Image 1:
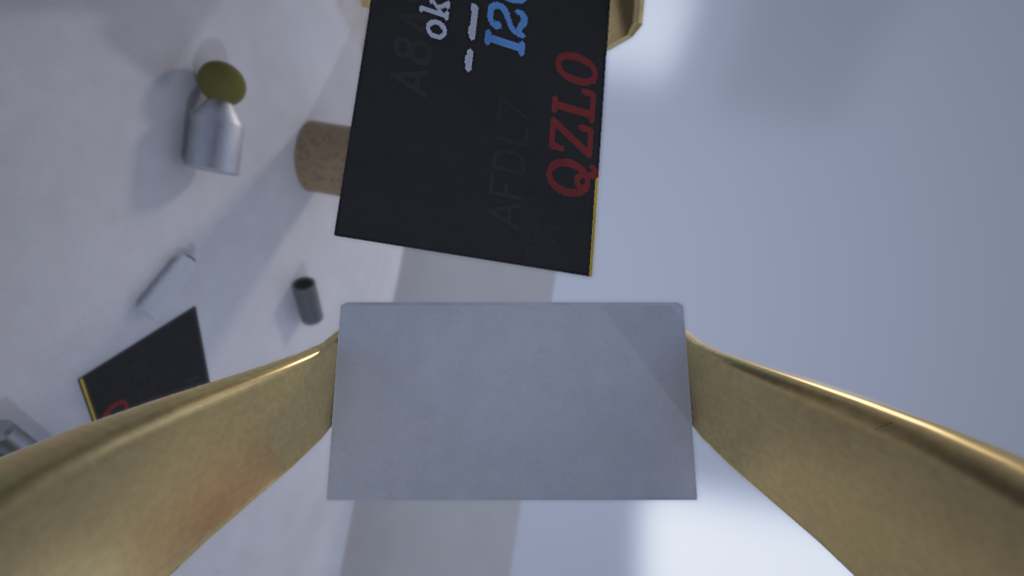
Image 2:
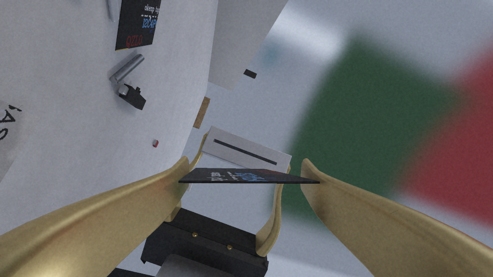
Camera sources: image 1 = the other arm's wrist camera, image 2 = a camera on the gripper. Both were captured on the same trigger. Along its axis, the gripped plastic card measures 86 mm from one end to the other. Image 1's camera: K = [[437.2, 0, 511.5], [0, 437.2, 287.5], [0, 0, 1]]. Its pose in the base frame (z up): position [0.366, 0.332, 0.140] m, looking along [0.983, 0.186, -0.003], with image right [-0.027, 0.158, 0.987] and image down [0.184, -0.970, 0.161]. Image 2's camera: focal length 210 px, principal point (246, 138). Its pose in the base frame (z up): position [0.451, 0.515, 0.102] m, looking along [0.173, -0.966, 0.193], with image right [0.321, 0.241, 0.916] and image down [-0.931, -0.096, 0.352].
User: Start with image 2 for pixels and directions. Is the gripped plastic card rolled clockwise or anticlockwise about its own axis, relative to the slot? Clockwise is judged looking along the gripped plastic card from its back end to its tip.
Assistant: Anticlockwise

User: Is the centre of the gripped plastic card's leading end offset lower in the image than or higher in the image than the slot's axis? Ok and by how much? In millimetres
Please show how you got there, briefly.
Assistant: Tip at (231, 168), slot at (245, 152)
Gap along the axis ≈ 8.2 mm
Pushed straight in, it lands at (231, 169)
Its miss has a component of 17.0 px toward the bottom of the picture
Scale that way ≈ 1.23 px/mm
Offset = 17.0 / 1.23 = 13.8 mm
Answer: Lower, 13.8 mm

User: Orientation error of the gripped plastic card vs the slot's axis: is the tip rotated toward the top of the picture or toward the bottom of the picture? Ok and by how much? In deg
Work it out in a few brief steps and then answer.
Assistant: Tip at (231, 168)
50 mm back along its center line: (240, 174)
If it were straight, that would be at (233, 168)
The difference has a component of 6.1 px toward the bottom of the picture
At about 1.88 px/mm, that's 6.1 / 1.88 = 3.2 mm
Its back end leans asin(3.2 / 50) = 4° that way, so its tip points toward the top of the picture
Answer: Up, 4°

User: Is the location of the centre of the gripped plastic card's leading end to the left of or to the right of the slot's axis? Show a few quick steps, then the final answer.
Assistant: Tip at (231, 168), slot at (245, 152)
Gap along the axis ≈ 8.2 mm
Pushed straight in, it lands at (231, 169)
Its miss has a component of 13.8 px to the left
Scale that way ≈ 1.22 px/mm
Offset = 13.8 / 1.22 = 11.3 mm
Answer: Left

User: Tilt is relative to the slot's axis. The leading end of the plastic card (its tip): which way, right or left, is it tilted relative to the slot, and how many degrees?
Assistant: Left, 4°
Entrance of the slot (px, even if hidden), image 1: (504, 309)
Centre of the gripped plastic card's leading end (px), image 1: (474, 258)
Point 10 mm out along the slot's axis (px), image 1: (504, 268)
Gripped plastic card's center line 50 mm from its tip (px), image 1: (498, 38)
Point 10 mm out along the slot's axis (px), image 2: (246, 151)
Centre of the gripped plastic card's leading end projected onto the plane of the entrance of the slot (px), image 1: (474, 297)

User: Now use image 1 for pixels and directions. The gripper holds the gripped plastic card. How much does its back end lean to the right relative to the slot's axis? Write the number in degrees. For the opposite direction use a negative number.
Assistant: 5

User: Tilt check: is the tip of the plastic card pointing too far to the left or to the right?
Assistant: left

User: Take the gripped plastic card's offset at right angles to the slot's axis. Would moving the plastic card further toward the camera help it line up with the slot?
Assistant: No

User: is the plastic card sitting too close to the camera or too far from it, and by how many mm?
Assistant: too close to the camera, 16.6 mm
